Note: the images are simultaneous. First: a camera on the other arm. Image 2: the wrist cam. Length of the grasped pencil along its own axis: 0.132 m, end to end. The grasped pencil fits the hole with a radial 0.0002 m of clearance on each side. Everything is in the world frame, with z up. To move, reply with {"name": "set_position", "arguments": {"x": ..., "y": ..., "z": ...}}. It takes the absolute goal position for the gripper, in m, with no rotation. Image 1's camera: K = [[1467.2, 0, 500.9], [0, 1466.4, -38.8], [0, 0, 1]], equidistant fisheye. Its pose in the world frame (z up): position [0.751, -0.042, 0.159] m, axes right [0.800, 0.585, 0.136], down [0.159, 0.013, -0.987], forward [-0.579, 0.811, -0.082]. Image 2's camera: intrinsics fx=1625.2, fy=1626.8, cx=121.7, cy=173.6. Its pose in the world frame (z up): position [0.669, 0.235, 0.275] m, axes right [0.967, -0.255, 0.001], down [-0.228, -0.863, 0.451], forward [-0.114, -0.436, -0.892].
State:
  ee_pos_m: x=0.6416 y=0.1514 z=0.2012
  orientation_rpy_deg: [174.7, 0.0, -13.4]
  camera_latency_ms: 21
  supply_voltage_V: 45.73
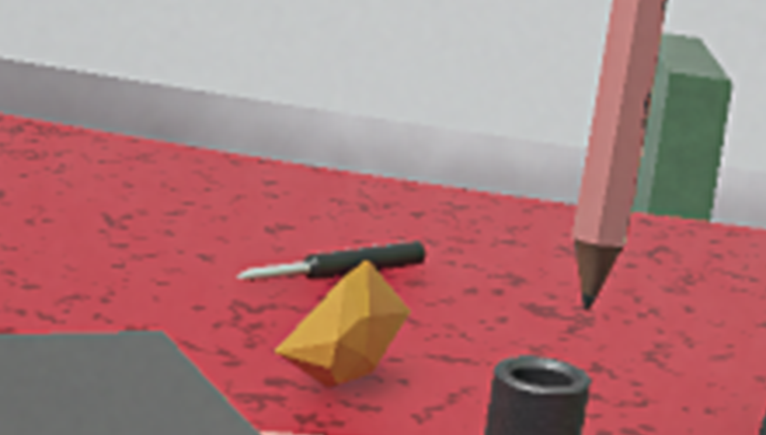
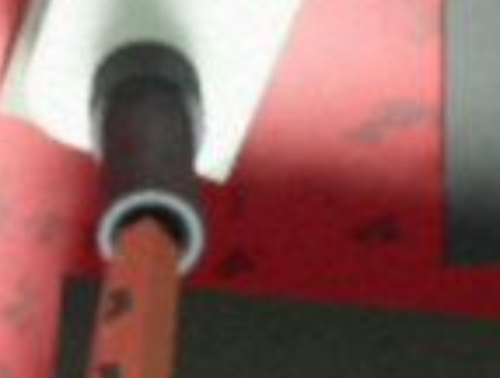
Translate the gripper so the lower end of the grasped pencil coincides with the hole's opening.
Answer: {"name": "set_position", "arguments": {"x": 0.6402, "y": 0.1442, "z": 0.1925}}

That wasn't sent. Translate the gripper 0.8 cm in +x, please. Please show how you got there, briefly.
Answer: Now at x=0.6416 y=0.1514 z=0.2012
Move by x=0.0080 y=0.0000 z=0.0000
x: 0.6416 + 0.0080 = 0.6496
y: 0.1514 + 0.0000 = 0.1514
z: 0.2012 + 0.0000 = 0.2012
So: {"name": "set_position", "arguments": {"x": 0.6496, "y": 0.1514, "z": 0.2012}}
